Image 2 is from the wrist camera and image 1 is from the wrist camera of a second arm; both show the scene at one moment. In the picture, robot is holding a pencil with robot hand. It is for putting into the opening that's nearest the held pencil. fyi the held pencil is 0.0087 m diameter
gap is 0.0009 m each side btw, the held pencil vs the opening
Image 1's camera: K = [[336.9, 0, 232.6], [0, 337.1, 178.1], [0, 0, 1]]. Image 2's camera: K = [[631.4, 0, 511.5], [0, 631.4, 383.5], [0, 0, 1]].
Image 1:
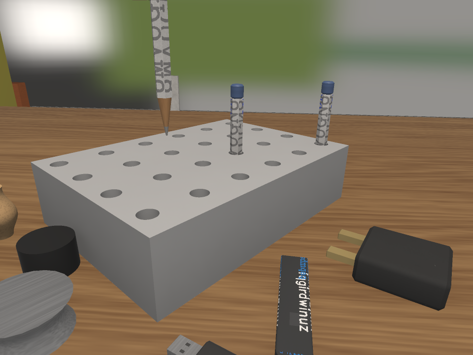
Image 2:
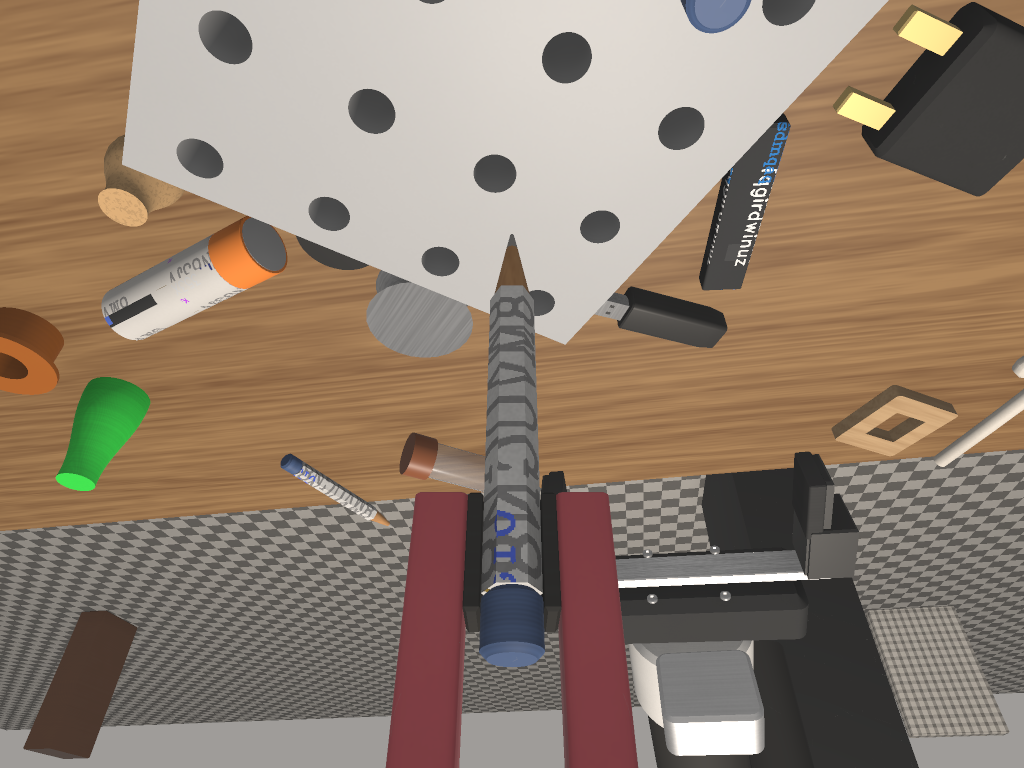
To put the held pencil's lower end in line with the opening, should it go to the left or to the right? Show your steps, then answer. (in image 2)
Leading end at (512, 235), opening at (494, 174)
Gap along the axis ≈ 24.7 mm
Pushed straight in, it lands at (512, 172)
Its miss has a component of 17.0 px to the right
Scale that way ≈ 4.07 px/mm
Offset = 17.0 / 4.07 = 4.2 mm
=> Left
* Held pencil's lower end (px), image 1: (166, 135)
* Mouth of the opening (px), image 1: (162, 176)
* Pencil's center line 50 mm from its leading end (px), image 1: (160, 36)
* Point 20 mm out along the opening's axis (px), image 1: (159, 143)
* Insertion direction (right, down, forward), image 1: [-0.01, 0.93, 0.38]
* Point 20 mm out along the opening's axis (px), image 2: (493, 224)
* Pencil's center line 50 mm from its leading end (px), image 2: (512, 418)
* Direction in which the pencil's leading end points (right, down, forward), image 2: [0.00, -0.77, 0.63]
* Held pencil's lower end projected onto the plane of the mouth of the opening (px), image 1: (169, 177)
